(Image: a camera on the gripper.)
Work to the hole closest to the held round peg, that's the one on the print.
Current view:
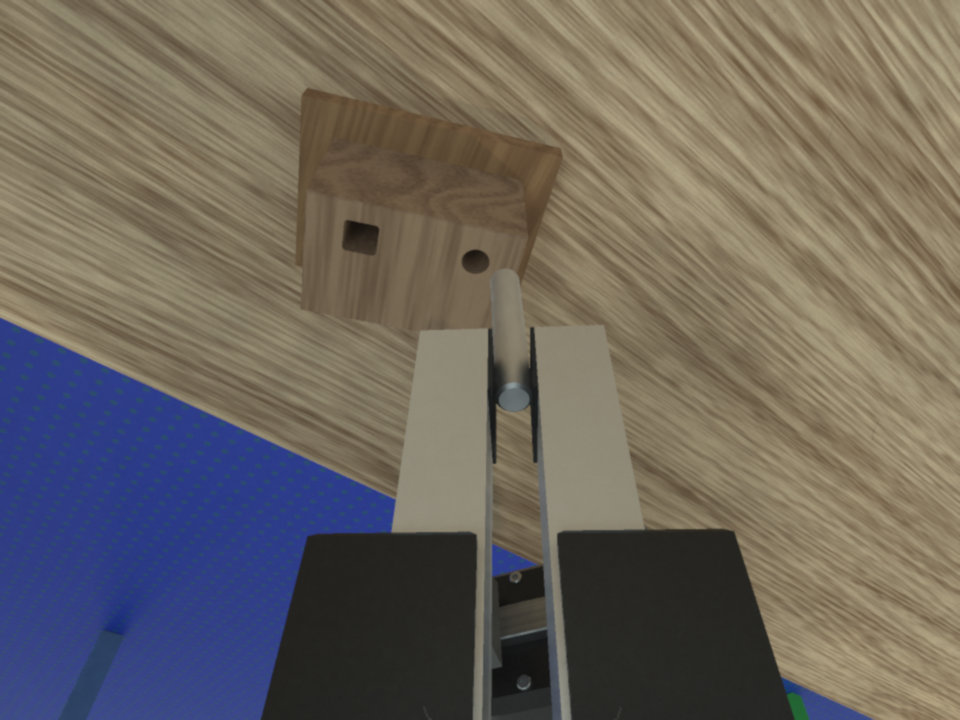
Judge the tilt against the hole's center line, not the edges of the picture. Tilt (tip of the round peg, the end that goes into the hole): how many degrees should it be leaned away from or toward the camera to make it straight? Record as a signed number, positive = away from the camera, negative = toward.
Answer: -5°
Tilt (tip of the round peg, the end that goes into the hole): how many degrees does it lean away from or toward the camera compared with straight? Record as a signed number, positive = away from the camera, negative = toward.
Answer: 5°
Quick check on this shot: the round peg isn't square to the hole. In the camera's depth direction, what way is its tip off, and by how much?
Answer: Away from the camera, 5°
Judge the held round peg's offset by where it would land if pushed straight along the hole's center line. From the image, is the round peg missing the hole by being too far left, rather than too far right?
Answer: No
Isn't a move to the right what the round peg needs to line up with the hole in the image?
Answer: No
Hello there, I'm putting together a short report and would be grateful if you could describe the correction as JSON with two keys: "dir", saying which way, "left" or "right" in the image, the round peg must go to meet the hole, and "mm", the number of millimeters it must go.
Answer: {"dir": "left", "mm": 7}
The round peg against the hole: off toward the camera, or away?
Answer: toward the camera
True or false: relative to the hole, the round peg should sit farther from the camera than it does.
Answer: True
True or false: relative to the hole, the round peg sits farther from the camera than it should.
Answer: False
